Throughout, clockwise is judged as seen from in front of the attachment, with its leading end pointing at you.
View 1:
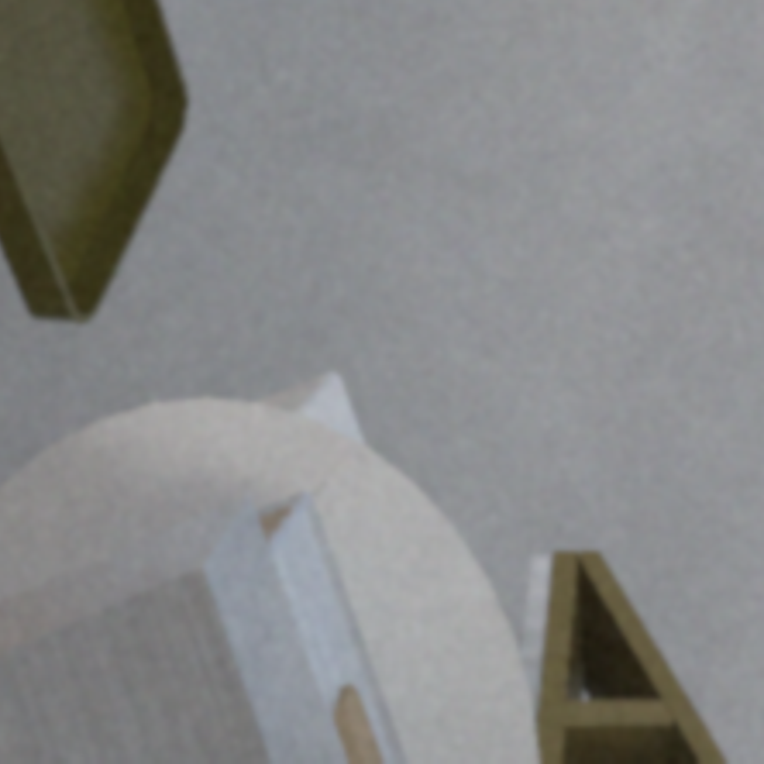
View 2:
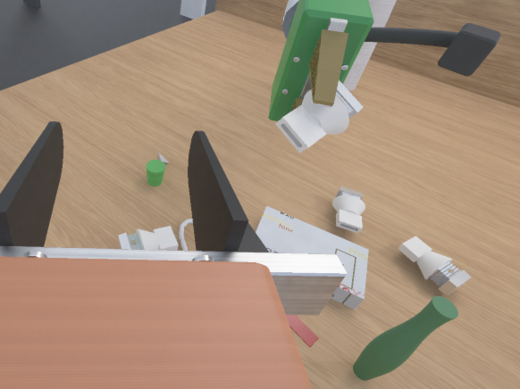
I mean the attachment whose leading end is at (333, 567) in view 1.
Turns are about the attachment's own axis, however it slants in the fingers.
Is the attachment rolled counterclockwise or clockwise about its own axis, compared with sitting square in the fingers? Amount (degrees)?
21.8 degrees clockwise

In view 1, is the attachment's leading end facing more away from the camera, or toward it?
away
